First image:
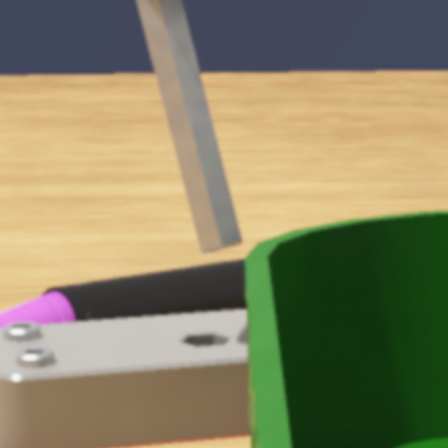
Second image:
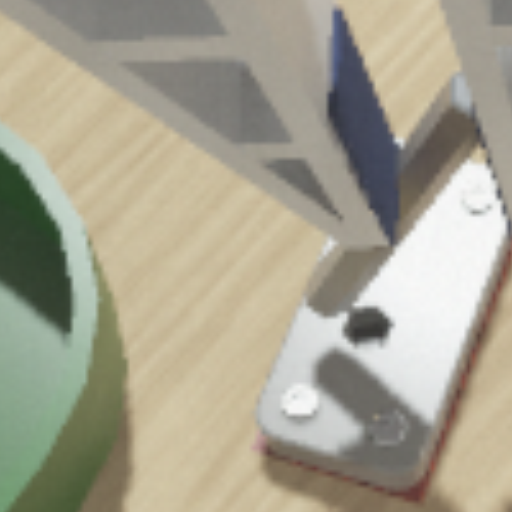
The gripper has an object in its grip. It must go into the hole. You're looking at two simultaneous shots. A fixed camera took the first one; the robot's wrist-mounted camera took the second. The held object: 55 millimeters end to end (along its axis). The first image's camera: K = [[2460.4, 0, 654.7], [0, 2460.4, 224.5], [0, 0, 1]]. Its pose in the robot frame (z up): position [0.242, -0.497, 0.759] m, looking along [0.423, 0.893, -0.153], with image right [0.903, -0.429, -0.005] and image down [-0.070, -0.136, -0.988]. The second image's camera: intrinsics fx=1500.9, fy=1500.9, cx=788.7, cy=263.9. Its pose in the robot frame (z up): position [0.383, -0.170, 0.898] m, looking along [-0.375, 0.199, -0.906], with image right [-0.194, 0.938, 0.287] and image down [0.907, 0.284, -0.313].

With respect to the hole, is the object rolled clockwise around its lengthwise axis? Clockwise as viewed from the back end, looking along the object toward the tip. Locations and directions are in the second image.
No

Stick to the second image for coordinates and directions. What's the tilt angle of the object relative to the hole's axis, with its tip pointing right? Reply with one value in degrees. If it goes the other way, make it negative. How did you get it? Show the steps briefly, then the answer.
Tip at [327, 298]
50 mm back along its center line: [461, 117]
If it were straight, that would be at [282, 131]
The difference has a component of 178.6 px right
At about 10.36 px/mm, that's 178.6 / 10.36 = 17.2 mm
Its back end leans asin(17.2 / 50) = 20° that way, so its tip points left
Answer: -20

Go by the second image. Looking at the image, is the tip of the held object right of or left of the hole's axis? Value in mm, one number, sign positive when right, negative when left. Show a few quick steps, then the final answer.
Tip at [327, 298], hole at [367, 327]
Gap along the axis ≈ 13.3 mm
Pushed straight in, it lands at [335, 329]
Its miss has a component of 31.5 px left
Scale that way ≈ 7.66 px/mm
Offset = 31.5 / 7.66 = 4.1 mm
Answer: -4.1
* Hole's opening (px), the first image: [205, 339]
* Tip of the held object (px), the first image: [222, 249]
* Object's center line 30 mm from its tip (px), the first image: [165, 26]
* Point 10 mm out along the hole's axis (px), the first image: [204, 266]
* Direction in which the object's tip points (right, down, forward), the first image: [0.24, 0.97, 0.02]
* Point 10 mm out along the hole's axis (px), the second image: [362, 304]
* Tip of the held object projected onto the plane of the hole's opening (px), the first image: [223, 346]

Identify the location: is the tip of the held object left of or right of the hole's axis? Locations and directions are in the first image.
Right

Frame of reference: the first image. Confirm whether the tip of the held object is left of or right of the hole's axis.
Right

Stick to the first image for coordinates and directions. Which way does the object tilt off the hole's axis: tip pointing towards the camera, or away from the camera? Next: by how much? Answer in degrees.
Towards, 15°

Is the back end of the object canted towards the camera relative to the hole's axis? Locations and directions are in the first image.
No
